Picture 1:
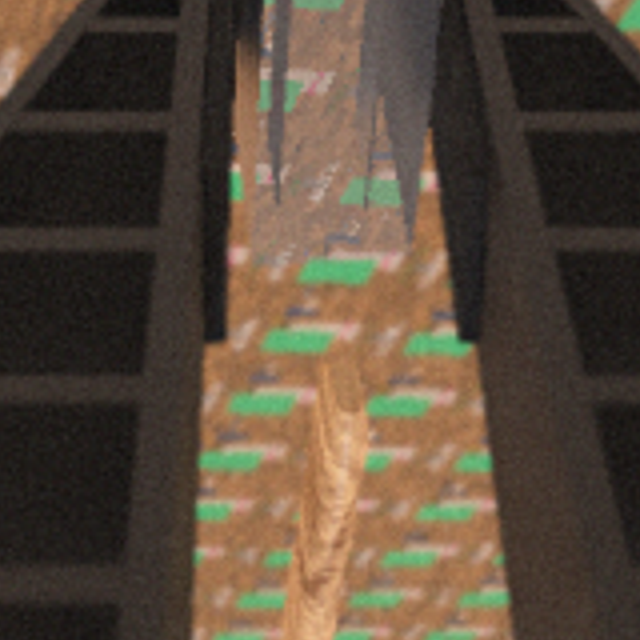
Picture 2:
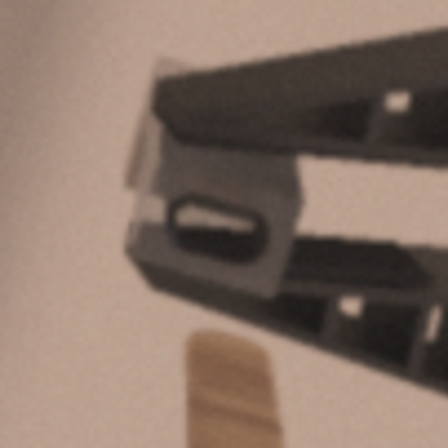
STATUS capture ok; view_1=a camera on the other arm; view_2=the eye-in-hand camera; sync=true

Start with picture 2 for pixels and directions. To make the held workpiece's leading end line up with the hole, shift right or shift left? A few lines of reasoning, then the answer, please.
Leading end at [227, 344], hole at [217, 230]
Gap along the axis ≈ 29.6 mm
Pushed straight in, it lands at [224, 264]
Its miss has a component of 5.7 px right
Scale that way ≈ 8.09 px/mm
Offset = 5.7 / 8.09 = 0.7 mm
So: left

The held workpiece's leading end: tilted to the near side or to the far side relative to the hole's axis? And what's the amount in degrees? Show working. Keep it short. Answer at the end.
If it were straight, the held workpiece would be seen about 19° from end-on
It's seen about 18° from end-on
Its back end leans 19 - 18 = 1° to the near side, so its leading end points to the far side
So: far side, 1 degree

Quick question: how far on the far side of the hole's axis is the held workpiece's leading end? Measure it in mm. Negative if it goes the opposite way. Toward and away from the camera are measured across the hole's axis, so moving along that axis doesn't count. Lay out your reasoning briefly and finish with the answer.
Picture 2: leading end at [227, 344], hole at [217, 230]
Picture 1: leading end at [347, 384], hole at [317, 167]
Let g be the gap along the axis, d the offset away from picture 2's camera, and s the offset to the right in picture 2
s ≈ 0.7 mm
In picture 2 it looks 12.7 mm out along the axis: 0.28 g + 0.96 d = 12.7
In picture 1 it looks 19.3 mm out along the axis: 0.62 g + 0.12 d + 0.78 s = 19.3
Solving: g = 29.3 mm, d = 4.7 mm
So: +4.7
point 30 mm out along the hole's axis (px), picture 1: [301, 370]
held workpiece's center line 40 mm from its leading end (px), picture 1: [311, 601]
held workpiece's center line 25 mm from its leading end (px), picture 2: [234, 418]
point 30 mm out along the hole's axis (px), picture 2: [219, 307]
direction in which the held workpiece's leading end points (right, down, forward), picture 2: [-0.02, -0.31, 0.95]
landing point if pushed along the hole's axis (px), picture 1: [367, 184]

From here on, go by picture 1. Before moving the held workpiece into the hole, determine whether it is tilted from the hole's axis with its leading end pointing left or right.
right
